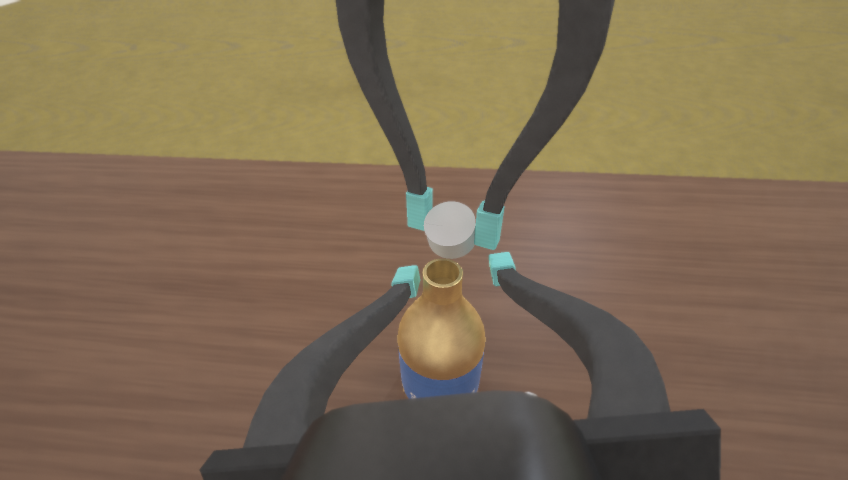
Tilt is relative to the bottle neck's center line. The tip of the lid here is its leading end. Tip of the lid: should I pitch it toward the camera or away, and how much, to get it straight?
Toward, 19°

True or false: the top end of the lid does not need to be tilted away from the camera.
False

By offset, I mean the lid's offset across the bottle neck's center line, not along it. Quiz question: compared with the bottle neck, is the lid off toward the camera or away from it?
Away from it

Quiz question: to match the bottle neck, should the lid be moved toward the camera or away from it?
Toward it

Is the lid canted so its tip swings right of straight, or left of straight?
Right

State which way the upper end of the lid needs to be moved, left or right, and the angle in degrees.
Right, 7 degrees

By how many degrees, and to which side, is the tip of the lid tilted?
7° to the right

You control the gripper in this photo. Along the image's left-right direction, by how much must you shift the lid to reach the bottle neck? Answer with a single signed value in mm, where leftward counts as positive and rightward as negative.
+4 mm

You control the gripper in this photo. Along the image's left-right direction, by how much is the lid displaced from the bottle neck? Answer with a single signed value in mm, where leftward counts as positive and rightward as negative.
-4 mm

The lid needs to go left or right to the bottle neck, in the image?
Left
